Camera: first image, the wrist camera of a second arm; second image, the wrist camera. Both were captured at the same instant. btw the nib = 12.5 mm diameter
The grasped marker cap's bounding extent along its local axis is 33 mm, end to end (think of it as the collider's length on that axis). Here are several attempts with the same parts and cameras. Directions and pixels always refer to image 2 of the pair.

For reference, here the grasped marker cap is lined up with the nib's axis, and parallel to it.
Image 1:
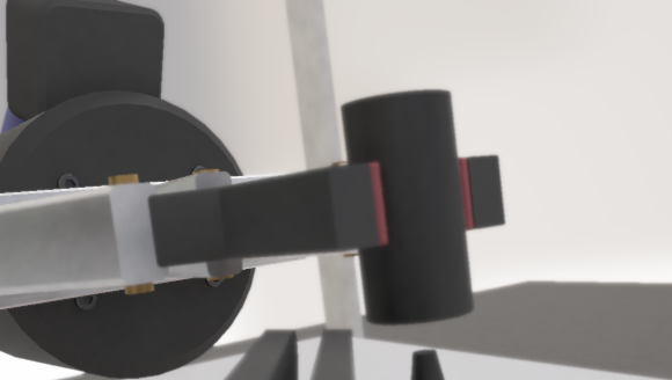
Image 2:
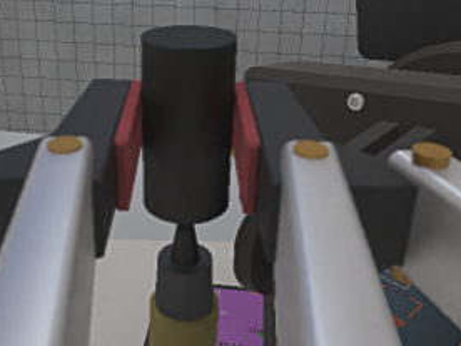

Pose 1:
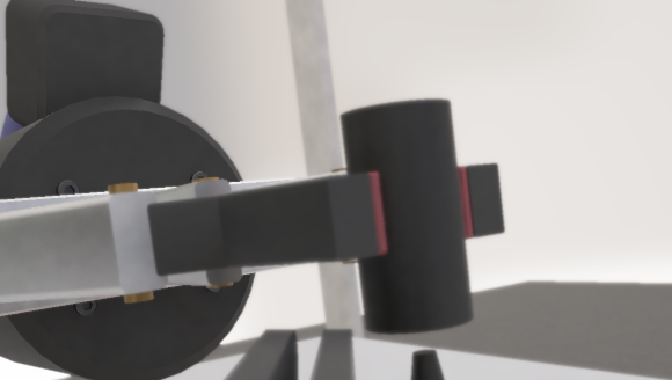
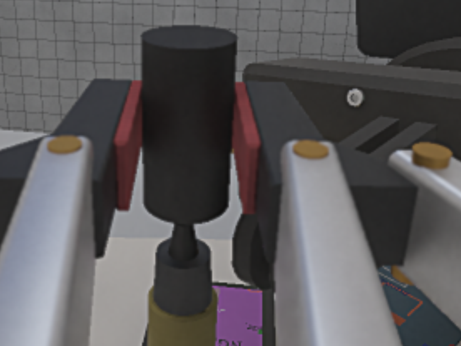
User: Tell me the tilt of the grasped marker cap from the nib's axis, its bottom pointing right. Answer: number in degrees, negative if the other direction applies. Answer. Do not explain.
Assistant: 0
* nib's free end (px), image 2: x=184, y=221

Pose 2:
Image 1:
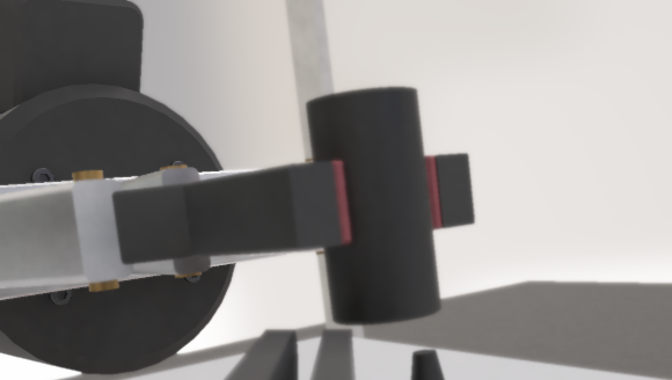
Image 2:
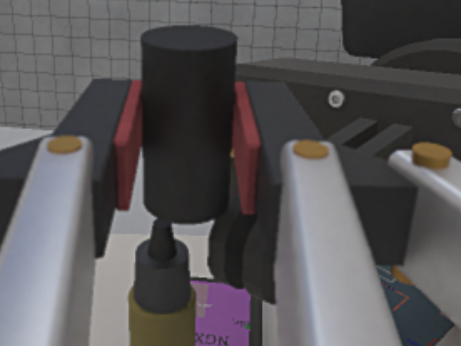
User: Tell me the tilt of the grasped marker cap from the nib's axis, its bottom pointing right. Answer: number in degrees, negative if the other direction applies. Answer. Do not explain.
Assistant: 0
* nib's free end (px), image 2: x=162, y=222

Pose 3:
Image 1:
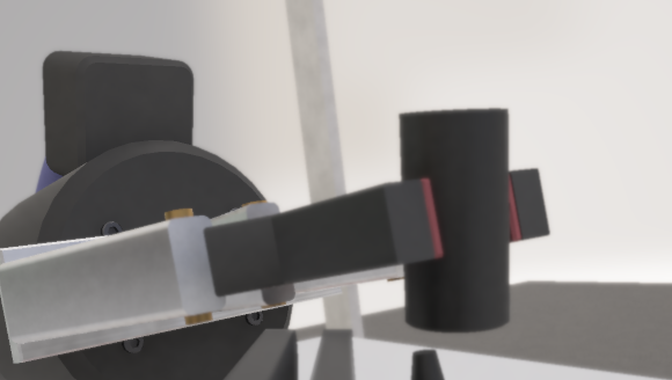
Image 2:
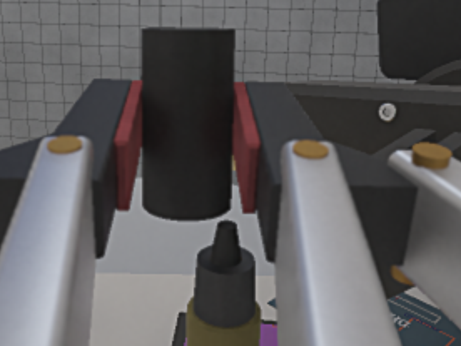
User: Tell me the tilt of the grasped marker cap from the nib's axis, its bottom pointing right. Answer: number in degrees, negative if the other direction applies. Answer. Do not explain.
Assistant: 1
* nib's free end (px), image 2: x=227, y=224

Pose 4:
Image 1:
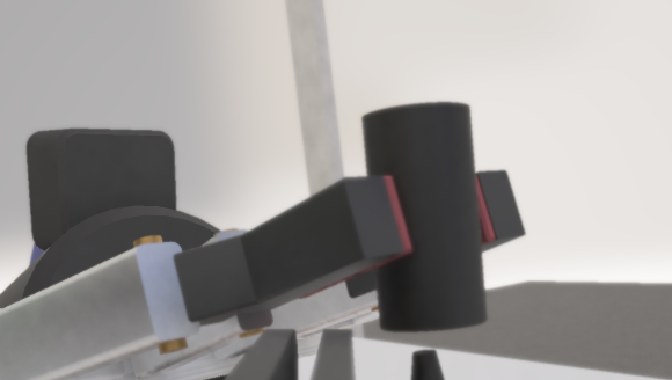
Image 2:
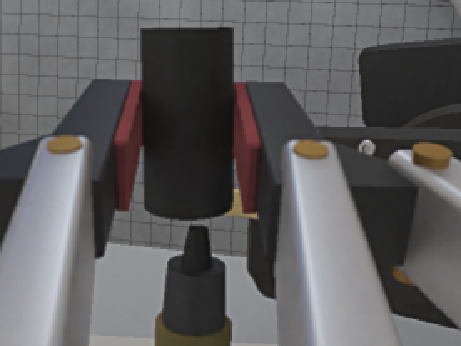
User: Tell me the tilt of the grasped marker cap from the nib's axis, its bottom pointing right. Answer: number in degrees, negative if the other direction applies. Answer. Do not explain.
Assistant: 3
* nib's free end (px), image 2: x=198, y=227

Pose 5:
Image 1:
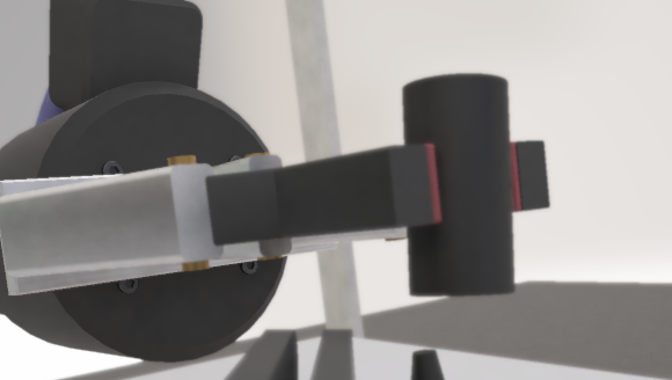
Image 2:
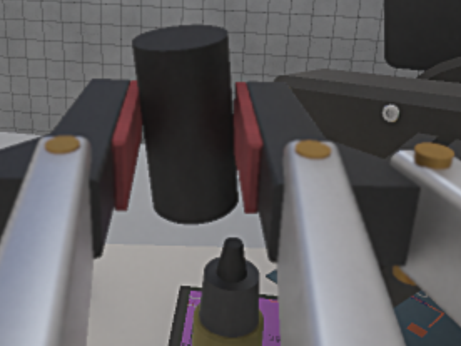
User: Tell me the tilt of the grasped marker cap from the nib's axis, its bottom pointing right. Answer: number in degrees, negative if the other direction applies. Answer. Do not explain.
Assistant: 7
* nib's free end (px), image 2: x=233, y=242
